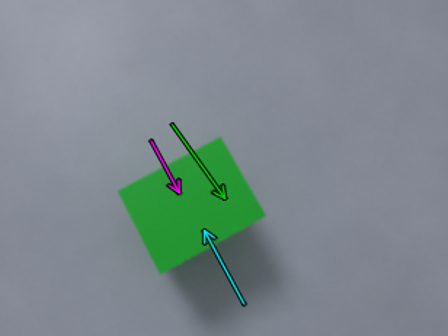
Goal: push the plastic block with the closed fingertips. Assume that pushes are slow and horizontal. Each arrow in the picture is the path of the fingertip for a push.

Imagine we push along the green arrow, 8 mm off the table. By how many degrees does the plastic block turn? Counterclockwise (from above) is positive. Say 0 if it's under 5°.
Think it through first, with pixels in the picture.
The push goes from (172, 124) to (224, 198).
In the picture, it goes mostly down.
The center of mass is at (191, 210).
The push's line passes right of the center of mass.
Pushing down, right of the center of mass, turns it clockwise.
Answer: -49
